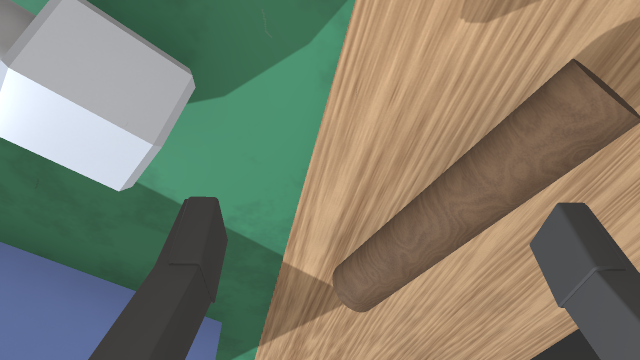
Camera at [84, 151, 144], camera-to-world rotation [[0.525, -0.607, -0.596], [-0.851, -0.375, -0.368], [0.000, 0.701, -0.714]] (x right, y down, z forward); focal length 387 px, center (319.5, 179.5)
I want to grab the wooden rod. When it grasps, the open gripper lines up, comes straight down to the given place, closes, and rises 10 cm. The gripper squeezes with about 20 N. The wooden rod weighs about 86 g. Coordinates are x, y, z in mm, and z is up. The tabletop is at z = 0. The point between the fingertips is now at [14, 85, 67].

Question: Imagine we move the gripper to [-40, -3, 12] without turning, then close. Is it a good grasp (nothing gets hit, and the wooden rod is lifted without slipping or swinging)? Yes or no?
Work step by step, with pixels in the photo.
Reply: Open fingertips: [346, 247] and [517, 250]
Their height above the table: 12 mm
Way in: clear.
The fingers overlap it by 22 mm from their tips.
Width at the pads: 45 mm
Once gripped, the pads press on it about 5° from head-on.
Weight: about 86 g
Center of mass: [448, 213], 43 mm horizontally from the middle of where it's gripped
The pads can hold that.
Answer: Yes

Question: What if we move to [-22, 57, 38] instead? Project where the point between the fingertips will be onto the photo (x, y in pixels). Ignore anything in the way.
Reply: [375, 235]

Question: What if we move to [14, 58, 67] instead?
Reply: [445, 248]

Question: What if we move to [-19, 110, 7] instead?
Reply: [278, 140]

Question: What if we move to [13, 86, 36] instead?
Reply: [370, 157]
